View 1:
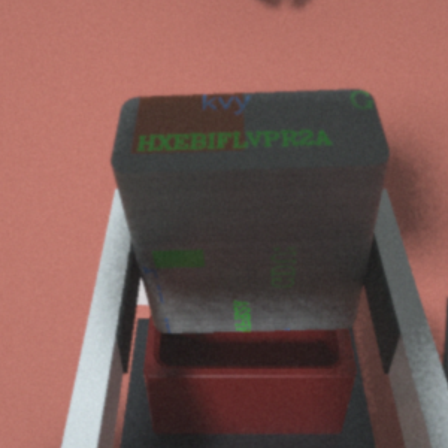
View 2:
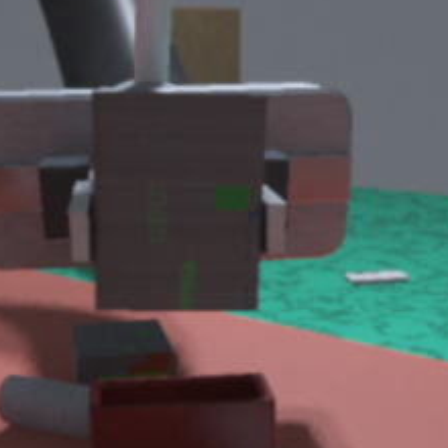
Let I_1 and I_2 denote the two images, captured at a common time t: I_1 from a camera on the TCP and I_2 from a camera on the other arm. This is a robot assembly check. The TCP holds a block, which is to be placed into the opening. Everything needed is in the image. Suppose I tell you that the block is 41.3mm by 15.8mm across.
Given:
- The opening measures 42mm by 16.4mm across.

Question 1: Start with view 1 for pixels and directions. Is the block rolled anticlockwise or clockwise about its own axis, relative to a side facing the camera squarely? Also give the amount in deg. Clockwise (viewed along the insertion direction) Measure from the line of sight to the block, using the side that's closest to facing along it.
Anticlockwise, 1 deg

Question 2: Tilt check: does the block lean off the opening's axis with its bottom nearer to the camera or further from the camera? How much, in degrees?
Further, 5 deg

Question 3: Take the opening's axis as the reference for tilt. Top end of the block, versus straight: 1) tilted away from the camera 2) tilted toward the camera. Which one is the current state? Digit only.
2

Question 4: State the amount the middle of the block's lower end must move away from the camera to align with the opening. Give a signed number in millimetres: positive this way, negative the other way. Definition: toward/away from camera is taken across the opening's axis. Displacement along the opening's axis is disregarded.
4

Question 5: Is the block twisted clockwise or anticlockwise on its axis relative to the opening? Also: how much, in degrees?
0 deg
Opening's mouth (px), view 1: (248, 327)
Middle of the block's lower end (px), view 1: (253, 292)
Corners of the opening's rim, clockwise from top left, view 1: (163, 294), (331, 294), (342, 362), (157, 362)
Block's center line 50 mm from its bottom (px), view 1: (248, 131)
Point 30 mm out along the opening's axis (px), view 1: (252, 247)
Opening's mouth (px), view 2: (179, 389)
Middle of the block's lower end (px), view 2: (175, 305)
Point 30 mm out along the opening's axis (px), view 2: (176, 276)
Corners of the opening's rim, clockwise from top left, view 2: (100, 383), (254, 375), (264, 396), (99, 404)
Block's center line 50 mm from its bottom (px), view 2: (178, 97)
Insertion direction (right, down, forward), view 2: [0.02, 0.91, 0.41]
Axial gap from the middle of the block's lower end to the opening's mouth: 21 mm
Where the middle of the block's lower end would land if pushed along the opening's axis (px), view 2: (177, 384)
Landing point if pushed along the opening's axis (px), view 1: (250, 346)
